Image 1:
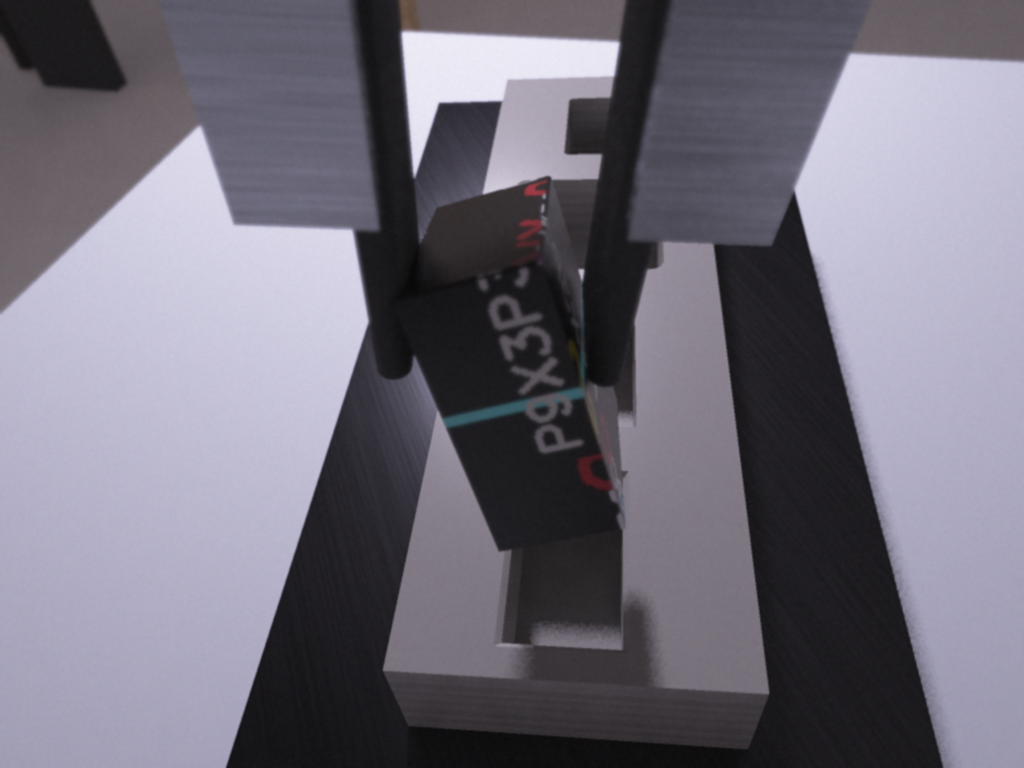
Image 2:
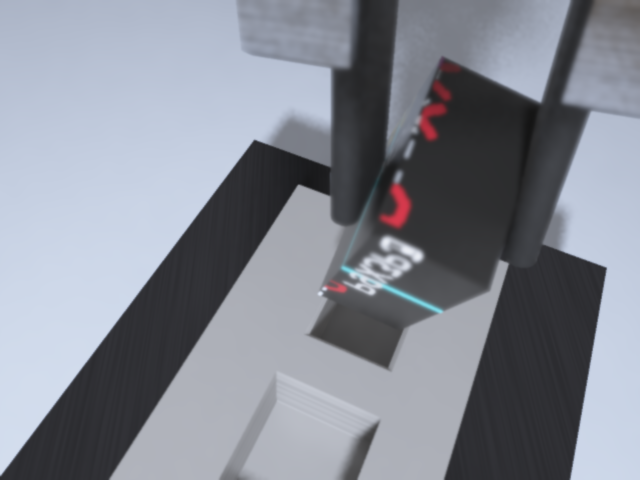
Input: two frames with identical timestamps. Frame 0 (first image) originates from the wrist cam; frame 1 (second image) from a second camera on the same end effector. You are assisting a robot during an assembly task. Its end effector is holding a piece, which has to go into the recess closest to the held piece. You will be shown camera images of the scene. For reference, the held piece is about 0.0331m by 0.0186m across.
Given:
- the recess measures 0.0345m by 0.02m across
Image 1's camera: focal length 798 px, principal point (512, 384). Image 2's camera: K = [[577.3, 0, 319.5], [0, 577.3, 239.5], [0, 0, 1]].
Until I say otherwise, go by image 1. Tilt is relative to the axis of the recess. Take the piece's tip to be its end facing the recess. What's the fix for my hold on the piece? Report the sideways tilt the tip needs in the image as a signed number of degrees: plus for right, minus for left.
-13°

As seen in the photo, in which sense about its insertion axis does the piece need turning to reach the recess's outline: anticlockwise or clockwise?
clockwise

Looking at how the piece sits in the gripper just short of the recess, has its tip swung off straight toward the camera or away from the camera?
Its tip has swung 16° toward the camera.

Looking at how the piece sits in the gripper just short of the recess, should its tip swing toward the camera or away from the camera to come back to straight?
Its tip should swing 16° away from the camera.

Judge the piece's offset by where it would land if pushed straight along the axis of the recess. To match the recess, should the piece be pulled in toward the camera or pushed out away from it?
Pulled in
